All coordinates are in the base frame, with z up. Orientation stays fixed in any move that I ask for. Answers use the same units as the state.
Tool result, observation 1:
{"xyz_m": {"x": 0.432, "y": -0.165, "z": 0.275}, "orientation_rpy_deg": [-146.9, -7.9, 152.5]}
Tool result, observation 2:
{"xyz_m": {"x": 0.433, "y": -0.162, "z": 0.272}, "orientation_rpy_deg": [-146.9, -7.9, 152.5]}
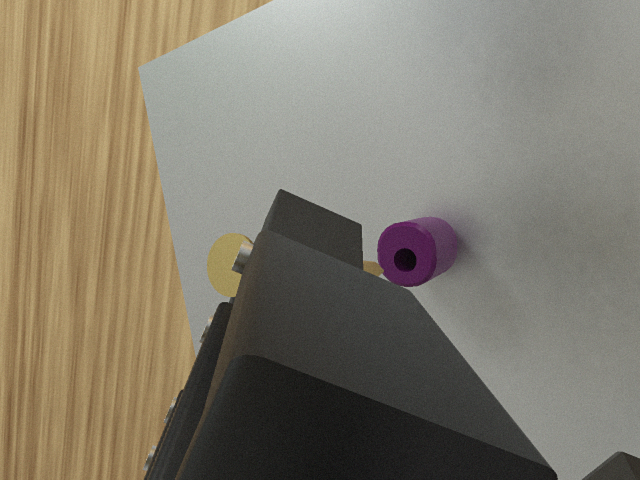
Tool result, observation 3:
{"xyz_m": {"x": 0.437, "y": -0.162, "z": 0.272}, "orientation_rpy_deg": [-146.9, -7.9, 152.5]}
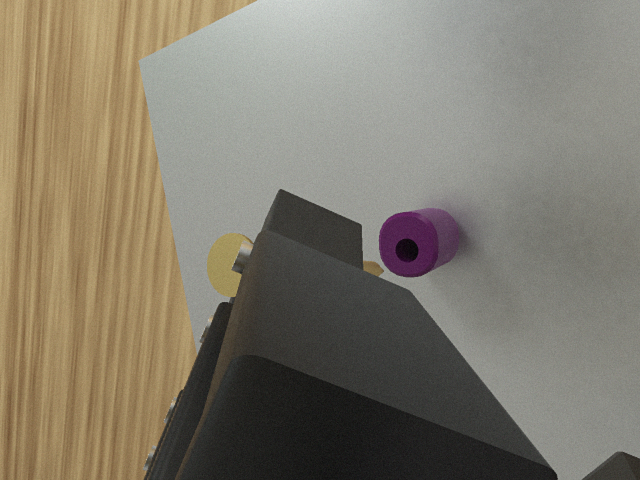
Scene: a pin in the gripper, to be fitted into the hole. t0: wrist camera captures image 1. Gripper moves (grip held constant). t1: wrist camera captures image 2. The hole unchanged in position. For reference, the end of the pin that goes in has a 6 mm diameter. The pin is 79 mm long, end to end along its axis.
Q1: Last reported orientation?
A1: [-146.9, -7.9, 152.5]
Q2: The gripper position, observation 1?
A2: {"x": 0.432, "y": -0.165, "z": 0.275}
